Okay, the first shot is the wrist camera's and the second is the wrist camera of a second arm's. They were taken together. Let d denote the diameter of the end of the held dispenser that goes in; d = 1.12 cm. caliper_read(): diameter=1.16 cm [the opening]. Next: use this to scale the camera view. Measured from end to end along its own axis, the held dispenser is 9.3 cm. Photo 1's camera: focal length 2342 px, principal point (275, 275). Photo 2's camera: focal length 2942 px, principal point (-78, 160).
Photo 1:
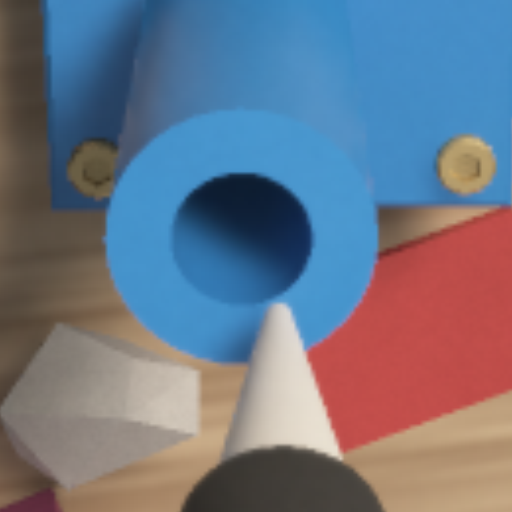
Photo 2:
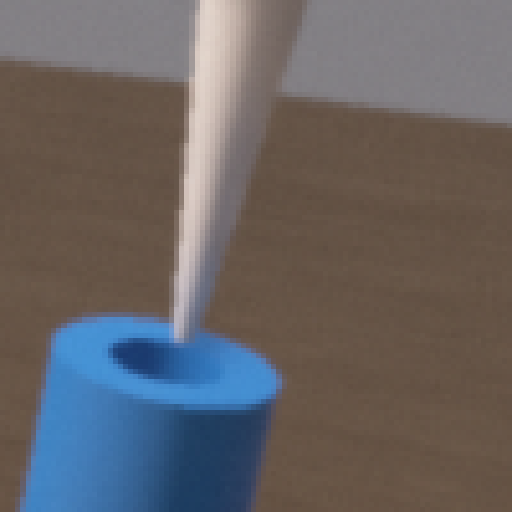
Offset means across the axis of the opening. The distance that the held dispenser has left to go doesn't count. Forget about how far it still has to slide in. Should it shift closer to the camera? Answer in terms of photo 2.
Yes

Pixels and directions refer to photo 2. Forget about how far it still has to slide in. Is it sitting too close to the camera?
No

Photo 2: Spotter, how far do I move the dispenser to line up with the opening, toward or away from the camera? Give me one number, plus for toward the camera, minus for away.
+7 mm

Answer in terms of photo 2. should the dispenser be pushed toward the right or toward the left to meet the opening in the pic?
toward the left

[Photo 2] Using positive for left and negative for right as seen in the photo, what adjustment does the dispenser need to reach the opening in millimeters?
+1 mm
